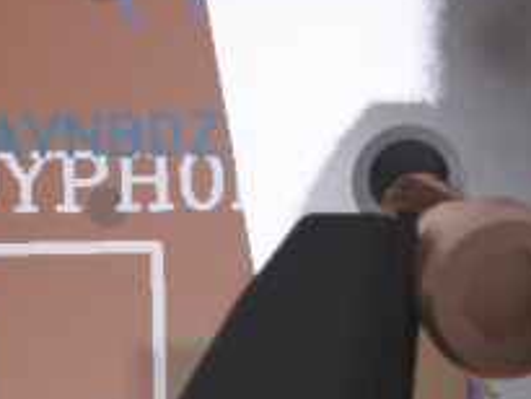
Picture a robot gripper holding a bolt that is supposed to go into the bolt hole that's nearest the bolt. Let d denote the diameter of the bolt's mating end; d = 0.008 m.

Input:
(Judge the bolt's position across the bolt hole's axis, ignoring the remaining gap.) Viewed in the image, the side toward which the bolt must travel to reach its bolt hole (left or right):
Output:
Left

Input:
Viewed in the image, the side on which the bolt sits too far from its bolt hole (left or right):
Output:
Right

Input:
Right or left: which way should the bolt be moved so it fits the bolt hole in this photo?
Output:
left

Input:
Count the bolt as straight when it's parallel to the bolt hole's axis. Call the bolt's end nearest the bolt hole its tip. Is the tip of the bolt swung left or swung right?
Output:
It's swung left.

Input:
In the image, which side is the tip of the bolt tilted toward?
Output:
Left

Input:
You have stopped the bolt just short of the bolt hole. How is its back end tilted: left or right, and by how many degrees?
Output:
Right, 8°
